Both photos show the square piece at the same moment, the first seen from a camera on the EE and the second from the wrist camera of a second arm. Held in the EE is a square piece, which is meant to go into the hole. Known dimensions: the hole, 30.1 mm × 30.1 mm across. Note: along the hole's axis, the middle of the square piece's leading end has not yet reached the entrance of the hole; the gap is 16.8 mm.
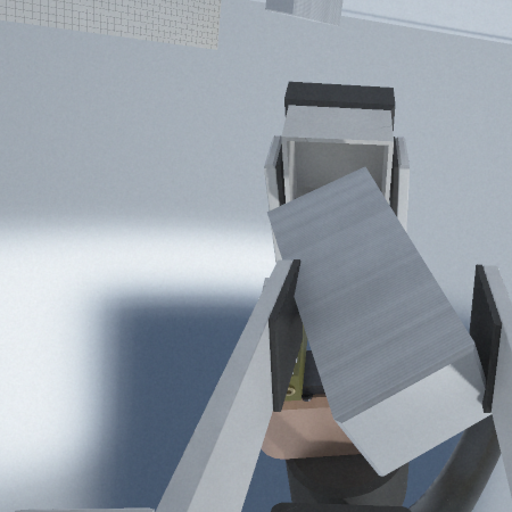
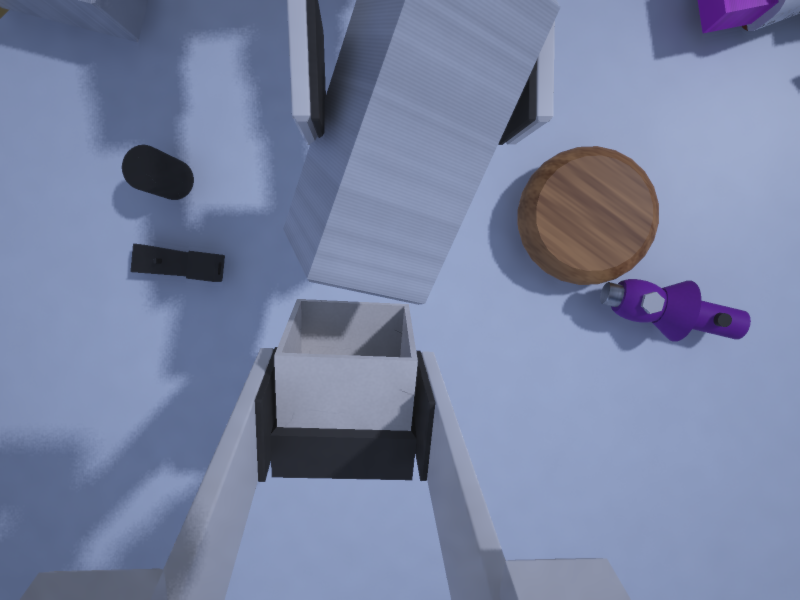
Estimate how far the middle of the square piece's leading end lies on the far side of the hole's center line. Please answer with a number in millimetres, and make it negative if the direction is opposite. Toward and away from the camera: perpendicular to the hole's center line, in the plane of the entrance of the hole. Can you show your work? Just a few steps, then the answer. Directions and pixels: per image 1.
Image 1: leading end at [334, 222], hole at [338, 184]
Image 2: leading end at [349, 268], hole at [350, 326]
Let g be the gap along the axis, d the offset away from image 1's camera, and s the offset to the right in image 1
s ≈ -0.5 mm
In image 1 it looks 11.3 mm out along the axis: 0.58 g + 0.82 d = 11.3
In image 2 it looks 14.1 mm out along the axis: 0.89 g - 0.45 d - 0.04 s = 14.1
Solving: g = 16.8 mm, d = 1.9 mm
So: 1.9

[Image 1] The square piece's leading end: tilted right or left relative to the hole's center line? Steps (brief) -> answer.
Leading end at [334, 222]
50 mm back along its center line: [395, 354]
If it were straight, that would be at [325, 368]
The difference has a component of 70.1 px right
At about 4.54 px/mm, that's 70.1 / 4.54 = 15.4 mm
Its back end leans asin(15.4 / 50) = 18° that way, so its leading end points left
So: left

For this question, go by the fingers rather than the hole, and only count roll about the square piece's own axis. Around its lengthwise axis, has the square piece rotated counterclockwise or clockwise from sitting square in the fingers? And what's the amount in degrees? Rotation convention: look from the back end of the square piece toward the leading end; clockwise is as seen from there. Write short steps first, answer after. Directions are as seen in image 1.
Across its leading end, its midline runs from [291, 243] to [376, 202]
Square in the fingers, that would run from [287, 232] to [378, 213]
So it's rolled about 18° counterclockwise
So: counterclockwise, 18°

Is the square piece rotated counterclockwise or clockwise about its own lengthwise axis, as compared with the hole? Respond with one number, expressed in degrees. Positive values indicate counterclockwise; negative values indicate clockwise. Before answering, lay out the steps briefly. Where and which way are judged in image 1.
Across its leading end, its midline runs from [291, 243] to [376, 202]
Matched to the hole, that would run from [287, 231] to [378, 215]
So it's rolled about 20° counterclockwise
So: 20
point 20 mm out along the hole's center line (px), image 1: [335, 224]
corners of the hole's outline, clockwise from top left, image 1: [286, 141], [388, 145], [383, 222], [291, 220]
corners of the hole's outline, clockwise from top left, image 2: [301, 300], [404, 305], [411, 357], [281, 352]
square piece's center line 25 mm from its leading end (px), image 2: [387, 170]
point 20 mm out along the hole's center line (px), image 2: [352, 253]
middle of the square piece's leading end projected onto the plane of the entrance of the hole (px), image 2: [347, 329]
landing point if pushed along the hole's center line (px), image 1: [336, 189]

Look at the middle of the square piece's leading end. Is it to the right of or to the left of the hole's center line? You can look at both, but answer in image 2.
left
